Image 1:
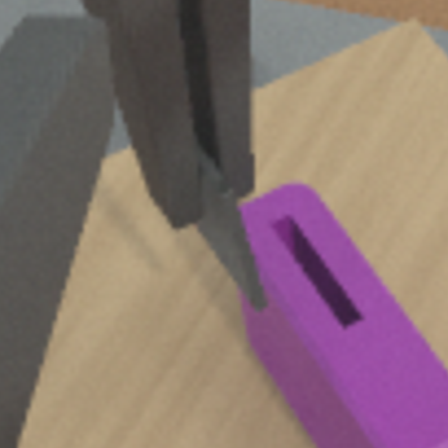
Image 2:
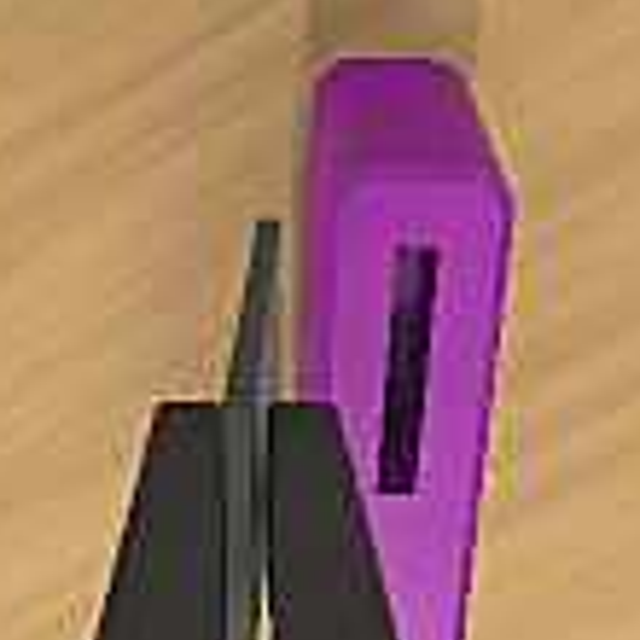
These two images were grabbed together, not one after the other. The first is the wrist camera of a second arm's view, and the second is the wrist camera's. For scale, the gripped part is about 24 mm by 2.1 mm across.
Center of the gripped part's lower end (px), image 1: [226, 259]
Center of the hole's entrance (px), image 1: [315, 269]
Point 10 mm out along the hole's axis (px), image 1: [310, 232]
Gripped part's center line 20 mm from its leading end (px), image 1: [203, 188]
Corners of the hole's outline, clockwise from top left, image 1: [269, 223], [289, 213], [364, 318], [343, 329]
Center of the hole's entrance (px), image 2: [406, 374]
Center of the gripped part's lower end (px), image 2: [269, 345]
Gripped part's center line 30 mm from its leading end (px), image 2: [240, 535]
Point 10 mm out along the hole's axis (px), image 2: [416, 426]
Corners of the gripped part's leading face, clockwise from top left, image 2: [257, 218], [282, 218], [280, 462], [257, 461]
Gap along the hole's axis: 6.1 mm
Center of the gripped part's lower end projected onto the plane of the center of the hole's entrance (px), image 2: [268, 316]
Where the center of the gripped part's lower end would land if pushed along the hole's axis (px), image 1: [230, 282]
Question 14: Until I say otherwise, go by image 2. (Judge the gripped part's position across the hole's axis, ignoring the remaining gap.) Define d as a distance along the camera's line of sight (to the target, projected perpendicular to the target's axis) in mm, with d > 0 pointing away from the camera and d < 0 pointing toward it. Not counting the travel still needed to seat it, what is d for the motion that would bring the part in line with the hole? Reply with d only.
7.6
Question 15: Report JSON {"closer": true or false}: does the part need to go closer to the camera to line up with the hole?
{"closer": false}
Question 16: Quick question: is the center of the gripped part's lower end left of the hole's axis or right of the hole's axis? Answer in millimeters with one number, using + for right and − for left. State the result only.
-11.9
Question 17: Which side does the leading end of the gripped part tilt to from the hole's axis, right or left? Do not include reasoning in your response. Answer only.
Right
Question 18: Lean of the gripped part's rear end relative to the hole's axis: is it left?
Yes
